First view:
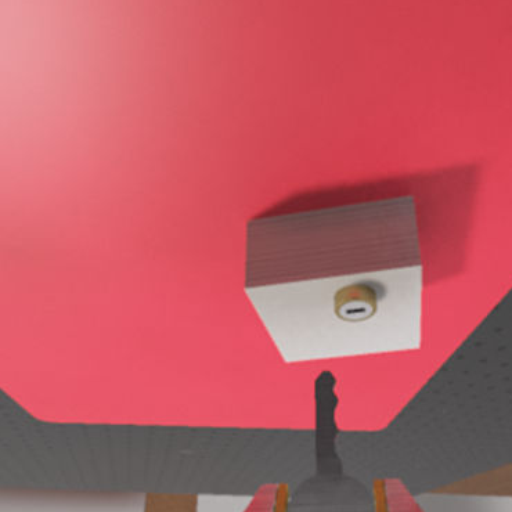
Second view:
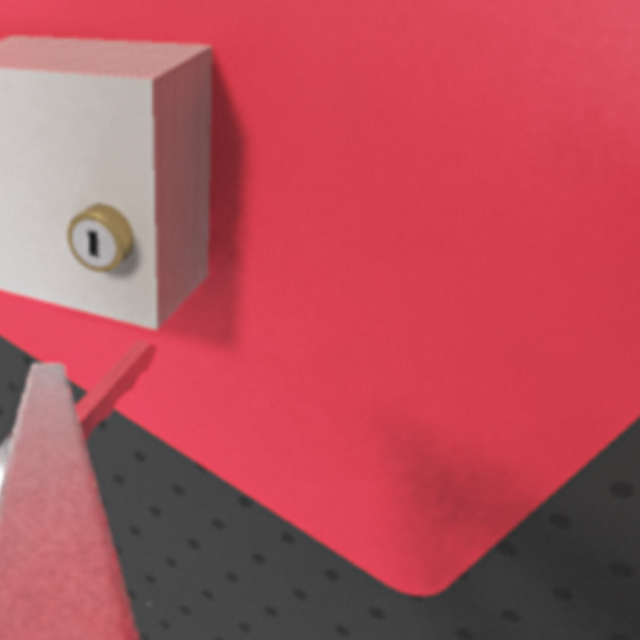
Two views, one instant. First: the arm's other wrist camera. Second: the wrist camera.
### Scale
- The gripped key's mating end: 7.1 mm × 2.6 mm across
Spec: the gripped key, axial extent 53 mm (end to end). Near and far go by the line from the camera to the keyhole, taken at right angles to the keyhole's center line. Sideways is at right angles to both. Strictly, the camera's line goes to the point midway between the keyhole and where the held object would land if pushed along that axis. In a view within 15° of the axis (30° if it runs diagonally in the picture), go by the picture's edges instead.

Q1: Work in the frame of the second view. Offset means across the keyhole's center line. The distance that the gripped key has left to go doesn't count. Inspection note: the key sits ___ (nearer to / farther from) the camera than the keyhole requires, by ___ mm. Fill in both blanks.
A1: Nearer to, 31.6 mm
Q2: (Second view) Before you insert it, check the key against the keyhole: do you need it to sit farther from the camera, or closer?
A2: Farther
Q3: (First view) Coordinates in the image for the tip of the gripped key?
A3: (326, 372)
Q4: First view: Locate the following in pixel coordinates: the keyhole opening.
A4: (355, 310)
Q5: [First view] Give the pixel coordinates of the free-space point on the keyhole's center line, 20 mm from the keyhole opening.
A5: (358, 355)
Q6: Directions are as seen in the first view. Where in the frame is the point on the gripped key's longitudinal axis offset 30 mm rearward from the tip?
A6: (330, 474)
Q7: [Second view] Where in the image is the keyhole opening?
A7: (93, 243)
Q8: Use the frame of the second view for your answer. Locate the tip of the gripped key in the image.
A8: (149, 348)
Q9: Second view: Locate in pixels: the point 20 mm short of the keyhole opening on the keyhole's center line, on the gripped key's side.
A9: (50, 277)
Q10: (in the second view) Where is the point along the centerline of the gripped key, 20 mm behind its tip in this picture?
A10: (97, 407)
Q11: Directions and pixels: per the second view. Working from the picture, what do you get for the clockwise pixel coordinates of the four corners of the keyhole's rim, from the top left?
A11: (87, 229), (97, 231), (99, 257), (89, 255)
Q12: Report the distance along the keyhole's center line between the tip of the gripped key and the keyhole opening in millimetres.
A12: 44.8 mm
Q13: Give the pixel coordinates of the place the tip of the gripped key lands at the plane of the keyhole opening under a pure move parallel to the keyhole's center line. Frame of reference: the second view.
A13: (241, 249)
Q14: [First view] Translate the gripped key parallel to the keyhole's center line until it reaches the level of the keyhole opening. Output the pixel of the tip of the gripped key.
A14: (322, 245)
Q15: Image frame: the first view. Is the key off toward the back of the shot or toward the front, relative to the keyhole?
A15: Toward the front
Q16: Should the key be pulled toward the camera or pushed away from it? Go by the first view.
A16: pushed
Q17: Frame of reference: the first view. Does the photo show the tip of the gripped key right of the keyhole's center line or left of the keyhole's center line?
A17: left
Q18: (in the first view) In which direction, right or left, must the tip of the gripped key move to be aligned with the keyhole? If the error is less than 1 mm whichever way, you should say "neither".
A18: right
